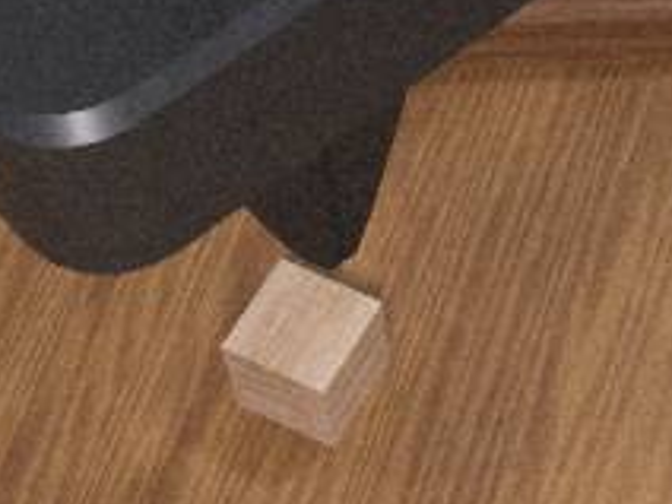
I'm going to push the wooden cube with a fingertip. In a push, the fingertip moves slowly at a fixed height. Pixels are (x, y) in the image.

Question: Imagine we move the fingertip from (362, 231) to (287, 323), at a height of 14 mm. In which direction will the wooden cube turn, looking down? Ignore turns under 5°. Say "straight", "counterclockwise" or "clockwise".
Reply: counterclockwise
